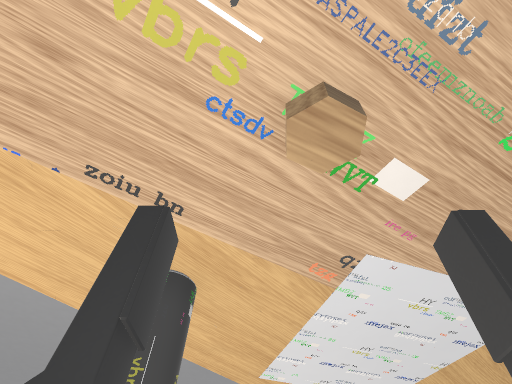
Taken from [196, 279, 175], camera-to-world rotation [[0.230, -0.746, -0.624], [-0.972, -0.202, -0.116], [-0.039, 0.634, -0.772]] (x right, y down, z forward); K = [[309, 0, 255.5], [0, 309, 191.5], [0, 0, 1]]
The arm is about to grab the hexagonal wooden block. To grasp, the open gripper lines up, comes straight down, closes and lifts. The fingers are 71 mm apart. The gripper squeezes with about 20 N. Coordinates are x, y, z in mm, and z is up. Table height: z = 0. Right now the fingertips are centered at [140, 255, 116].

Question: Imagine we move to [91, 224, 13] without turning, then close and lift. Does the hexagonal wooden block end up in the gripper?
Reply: No.

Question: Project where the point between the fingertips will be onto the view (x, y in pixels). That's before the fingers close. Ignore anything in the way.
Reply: [312, 171]

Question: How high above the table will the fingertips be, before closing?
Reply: 13 mm
